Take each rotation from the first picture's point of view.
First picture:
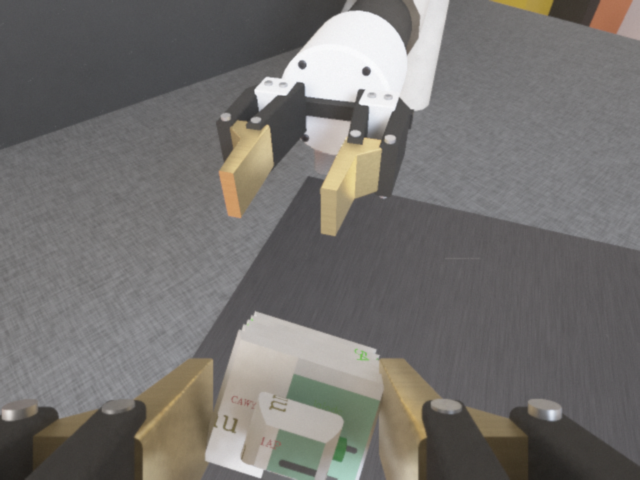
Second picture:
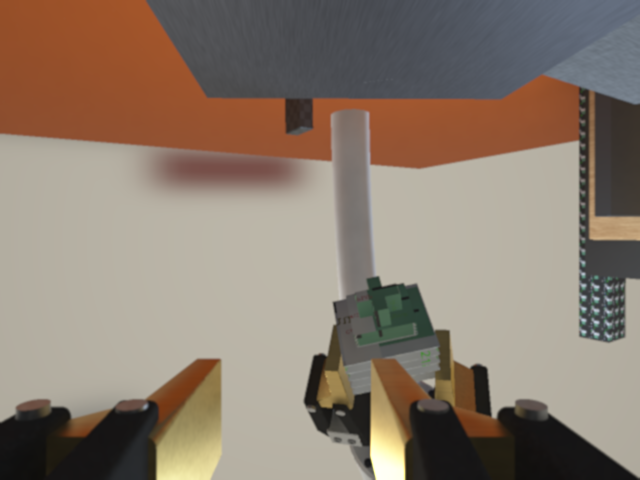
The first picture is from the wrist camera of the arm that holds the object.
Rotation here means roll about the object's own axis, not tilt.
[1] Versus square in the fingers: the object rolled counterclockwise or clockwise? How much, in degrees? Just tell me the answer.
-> 17° clockwise
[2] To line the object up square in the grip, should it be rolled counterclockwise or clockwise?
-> counterclockwise
